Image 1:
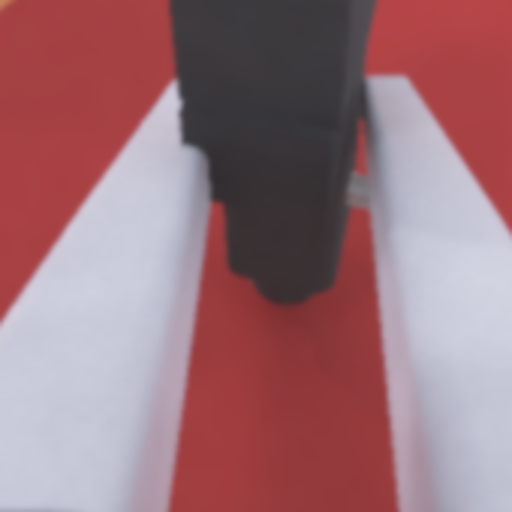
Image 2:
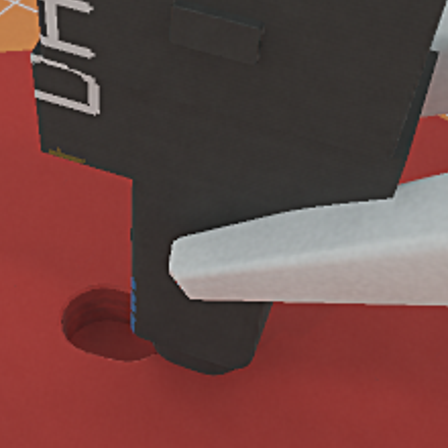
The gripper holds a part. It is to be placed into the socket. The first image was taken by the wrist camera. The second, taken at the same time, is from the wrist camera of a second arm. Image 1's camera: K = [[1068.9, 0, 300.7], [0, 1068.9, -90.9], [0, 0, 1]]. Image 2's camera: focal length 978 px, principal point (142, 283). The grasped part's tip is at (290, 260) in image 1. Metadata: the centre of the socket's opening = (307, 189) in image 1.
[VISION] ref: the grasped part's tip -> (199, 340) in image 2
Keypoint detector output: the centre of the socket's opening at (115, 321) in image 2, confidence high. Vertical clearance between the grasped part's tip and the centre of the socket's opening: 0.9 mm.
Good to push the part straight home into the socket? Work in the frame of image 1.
Not yet. Swing the part's back end 5° right and 5° to the far side, pivoting on its tip. Move the part 13.2 mm to the far side. Then push it straight in.
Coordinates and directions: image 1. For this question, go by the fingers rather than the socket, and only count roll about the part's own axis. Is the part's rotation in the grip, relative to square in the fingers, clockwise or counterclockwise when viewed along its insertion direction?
Clockwise
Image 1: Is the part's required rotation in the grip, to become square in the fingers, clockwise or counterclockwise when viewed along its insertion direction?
Counterclockwise
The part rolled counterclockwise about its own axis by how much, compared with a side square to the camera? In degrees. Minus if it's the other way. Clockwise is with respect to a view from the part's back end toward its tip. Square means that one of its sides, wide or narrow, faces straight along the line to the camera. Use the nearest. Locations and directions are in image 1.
-12
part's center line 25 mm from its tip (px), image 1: (293, 158)
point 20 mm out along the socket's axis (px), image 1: (325, 103)
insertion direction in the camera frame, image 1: [-0.12, 0.77, 0.62]
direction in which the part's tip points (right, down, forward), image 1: [-0.02, 0.74, 0.68]
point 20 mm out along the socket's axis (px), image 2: (107, 231)
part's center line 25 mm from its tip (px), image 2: (212, 240)
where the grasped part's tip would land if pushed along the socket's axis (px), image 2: (199, 344)
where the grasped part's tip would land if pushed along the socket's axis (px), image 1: (290, 263)
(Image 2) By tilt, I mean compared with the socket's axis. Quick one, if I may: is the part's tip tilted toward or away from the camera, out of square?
Away
